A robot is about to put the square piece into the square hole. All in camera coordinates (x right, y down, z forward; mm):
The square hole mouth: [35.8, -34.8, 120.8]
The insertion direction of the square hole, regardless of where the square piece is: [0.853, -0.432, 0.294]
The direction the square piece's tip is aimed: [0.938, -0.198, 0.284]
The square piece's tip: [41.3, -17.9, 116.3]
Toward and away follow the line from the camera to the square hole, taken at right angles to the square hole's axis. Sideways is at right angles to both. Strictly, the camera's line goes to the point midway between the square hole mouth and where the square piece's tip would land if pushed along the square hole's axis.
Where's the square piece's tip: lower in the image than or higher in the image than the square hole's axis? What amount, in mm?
17.3 mm lower

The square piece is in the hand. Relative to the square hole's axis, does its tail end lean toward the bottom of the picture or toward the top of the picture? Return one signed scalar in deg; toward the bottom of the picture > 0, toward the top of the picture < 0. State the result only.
-14

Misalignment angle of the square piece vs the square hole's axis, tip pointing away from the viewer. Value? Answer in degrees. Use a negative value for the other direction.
-1

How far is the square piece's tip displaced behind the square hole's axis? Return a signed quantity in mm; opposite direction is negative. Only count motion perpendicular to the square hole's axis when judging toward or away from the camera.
-4.6
